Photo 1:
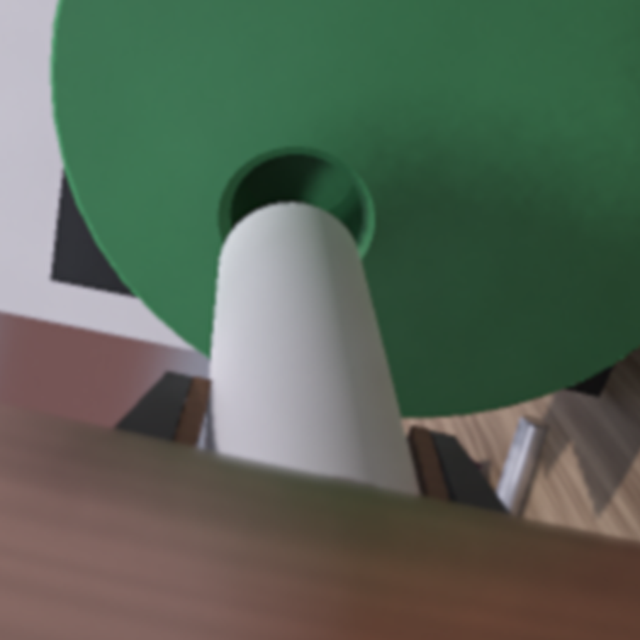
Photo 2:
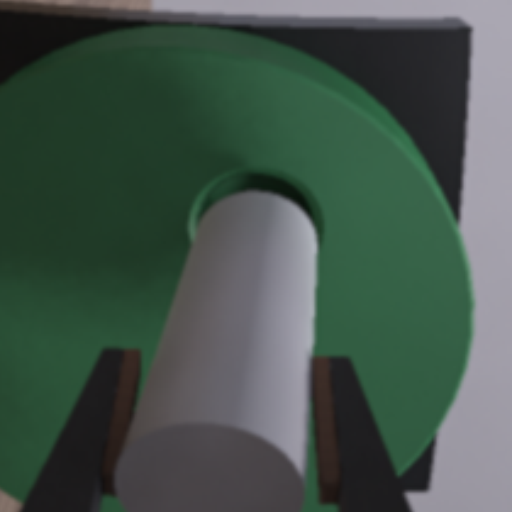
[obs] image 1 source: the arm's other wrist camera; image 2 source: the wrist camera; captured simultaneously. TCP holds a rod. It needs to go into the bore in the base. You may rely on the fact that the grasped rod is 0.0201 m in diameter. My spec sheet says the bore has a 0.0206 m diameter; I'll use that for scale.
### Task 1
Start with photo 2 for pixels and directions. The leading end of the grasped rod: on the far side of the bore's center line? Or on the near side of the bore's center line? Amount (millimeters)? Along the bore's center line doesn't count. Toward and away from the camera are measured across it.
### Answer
near side, 1.9 mm

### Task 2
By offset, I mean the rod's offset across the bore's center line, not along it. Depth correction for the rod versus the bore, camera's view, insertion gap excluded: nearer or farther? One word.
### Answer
farther

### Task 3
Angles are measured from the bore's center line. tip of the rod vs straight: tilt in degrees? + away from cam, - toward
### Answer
-5°
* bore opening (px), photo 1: (296, 220)
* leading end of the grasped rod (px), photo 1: (290, 270)
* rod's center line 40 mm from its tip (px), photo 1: (302, 419)
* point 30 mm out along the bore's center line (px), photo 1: (289, 317)
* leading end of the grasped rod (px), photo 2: (255, 244)
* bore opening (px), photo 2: (256, 228)
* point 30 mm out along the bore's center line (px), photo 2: (251, 296)
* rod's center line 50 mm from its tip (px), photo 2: (223, 418)
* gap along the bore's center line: 13.1 mm
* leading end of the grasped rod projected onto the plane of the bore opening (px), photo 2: (257, 218)
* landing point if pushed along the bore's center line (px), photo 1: (292, 231)

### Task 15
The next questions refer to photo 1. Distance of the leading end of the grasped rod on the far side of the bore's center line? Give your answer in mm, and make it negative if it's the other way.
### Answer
1.9

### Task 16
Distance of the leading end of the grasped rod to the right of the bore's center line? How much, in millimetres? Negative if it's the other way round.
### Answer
-0.4
